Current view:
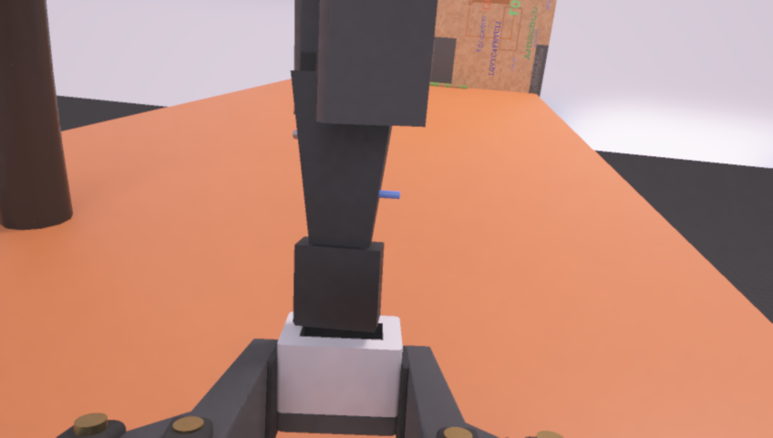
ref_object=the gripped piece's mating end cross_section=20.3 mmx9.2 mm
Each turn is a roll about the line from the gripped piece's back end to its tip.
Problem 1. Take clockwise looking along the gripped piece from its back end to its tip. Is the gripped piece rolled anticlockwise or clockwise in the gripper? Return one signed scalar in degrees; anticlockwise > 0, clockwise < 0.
-26
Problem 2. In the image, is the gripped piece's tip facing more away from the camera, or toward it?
Away
